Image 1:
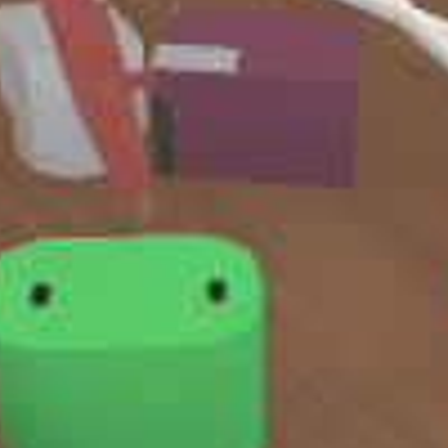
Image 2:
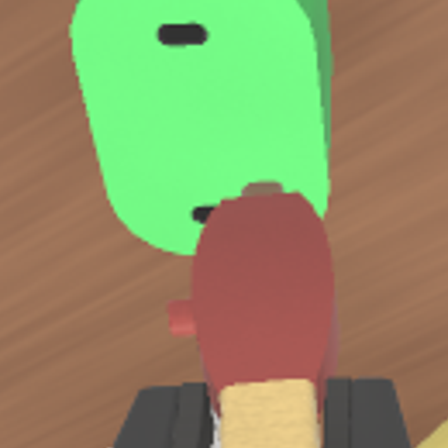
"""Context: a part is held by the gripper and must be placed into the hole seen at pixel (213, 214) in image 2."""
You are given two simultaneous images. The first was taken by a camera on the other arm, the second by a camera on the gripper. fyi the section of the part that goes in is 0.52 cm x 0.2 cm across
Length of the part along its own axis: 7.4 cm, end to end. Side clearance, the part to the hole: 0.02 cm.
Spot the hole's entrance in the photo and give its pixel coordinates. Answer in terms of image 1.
[216, 291]
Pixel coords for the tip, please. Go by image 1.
[147, 219]
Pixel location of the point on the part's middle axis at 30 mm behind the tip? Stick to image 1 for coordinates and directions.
[83, 30]
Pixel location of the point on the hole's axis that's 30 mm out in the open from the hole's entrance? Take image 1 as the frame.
[212, 114]
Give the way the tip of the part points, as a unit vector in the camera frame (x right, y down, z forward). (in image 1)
[0.19, 0.77, 0.60]
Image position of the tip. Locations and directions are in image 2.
[262, 187]
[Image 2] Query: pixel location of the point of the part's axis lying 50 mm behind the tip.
[269, 411]
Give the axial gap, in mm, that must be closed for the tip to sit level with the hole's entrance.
8 mm
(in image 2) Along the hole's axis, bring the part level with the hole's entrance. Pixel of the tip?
[265, 147]
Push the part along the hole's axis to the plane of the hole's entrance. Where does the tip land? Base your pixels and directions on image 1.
[150, 262]
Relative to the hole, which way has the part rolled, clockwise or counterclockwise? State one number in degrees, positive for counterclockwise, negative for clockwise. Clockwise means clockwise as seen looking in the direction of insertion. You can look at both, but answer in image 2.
1
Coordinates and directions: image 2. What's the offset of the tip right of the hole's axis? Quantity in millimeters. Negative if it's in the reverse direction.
6
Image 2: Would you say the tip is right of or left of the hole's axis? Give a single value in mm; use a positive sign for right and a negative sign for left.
6
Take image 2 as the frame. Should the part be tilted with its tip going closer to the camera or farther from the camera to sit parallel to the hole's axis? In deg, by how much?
closer, 14°
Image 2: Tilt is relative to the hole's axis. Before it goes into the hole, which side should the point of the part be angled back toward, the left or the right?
It should be angled back toward the right.
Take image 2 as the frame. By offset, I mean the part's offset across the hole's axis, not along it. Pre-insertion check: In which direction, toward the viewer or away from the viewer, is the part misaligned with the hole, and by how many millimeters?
Toward the viewer, 12 mm
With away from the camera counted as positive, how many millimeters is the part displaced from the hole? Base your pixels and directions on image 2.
-12 mm
